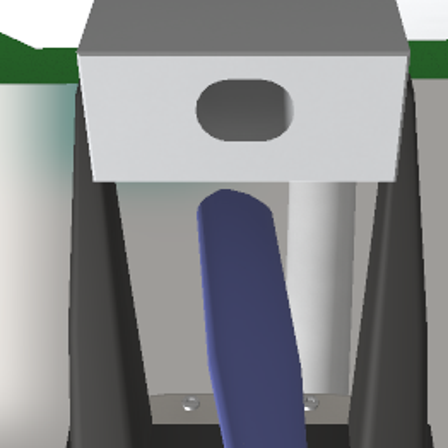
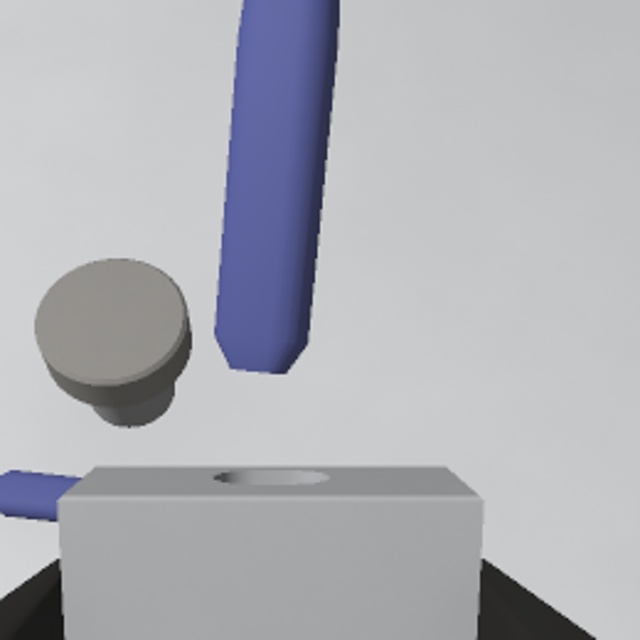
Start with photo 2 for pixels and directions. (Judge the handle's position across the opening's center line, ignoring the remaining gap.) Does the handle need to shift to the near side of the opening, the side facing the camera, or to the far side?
far
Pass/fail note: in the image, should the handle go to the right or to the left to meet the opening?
To the right
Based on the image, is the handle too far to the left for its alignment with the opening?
Yes
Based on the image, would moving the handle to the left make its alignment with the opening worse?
Yes
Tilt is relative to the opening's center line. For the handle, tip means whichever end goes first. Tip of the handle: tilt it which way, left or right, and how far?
5° to the right
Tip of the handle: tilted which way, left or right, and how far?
5° to the left
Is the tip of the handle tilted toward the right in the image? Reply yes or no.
no
